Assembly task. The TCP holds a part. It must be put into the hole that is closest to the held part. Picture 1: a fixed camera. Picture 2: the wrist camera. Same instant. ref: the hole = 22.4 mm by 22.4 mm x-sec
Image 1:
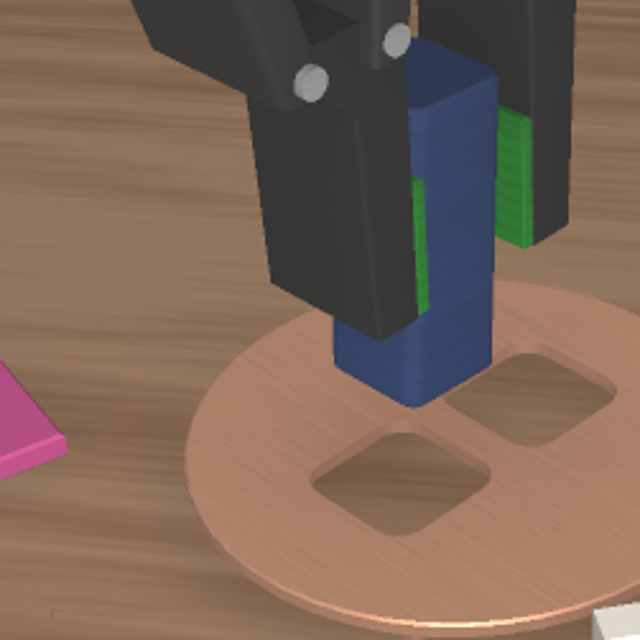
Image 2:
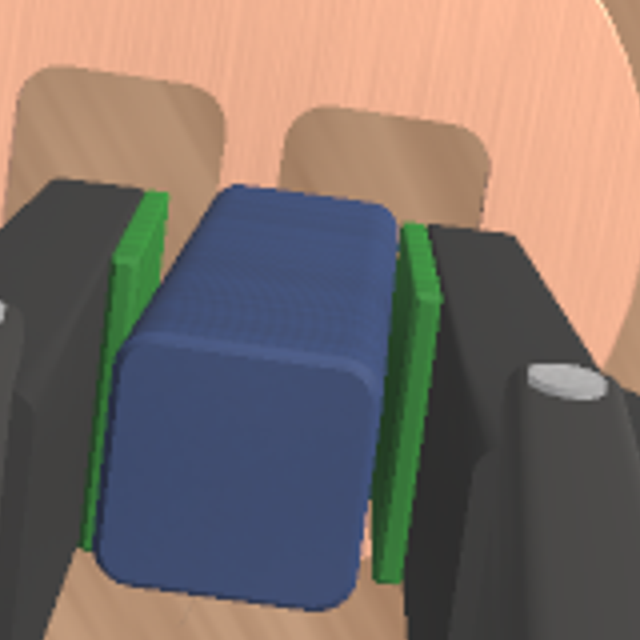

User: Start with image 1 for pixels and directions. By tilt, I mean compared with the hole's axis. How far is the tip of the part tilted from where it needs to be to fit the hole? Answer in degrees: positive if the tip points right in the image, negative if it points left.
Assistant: -3°
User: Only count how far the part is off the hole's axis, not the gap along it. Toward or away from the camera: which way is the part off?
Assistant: Away from the camera
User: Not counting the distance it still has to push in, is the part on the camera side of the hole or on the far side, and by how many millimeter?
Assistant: On the far side, 8.7 mm.
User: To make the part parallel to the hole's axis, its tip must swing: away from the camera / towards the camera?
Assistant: away
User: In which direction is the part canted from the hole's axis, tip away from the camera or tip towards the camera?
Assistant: towards
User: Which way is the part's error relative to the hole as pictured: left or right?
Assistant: Right
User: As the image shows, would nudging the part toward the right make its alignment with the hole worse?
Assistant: Yes
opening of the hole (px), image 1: (400, 476)
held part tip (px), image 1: (412, 365)
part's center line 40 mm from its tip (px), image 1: (414, 132)
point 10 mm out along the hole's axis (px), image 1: (397, 424)
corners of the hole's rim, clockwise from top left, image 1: (296, 478), (402, 412), (504, 473), (398, 545)
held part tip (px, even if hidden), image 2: (296, 283)
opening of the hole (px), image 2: (377, 216)
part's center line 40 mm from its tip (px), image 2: (250, 426)
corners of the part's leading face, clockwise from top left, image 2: (220, 186), (394, 211), (371, 378), (199, 354)
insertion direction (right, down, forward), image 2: [-0.04, -0.15, 0.99]
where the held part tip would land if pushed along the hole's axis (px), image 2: (299, 246)
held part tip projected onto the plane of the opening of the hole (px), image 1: (416, 440)
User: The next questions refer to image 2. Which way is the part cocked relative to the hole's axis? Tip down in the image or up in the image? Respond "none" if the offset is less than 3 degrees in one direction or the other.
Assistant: none
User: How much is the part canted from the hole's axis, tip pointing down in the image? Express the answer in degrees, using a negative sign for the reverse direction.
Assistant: 1
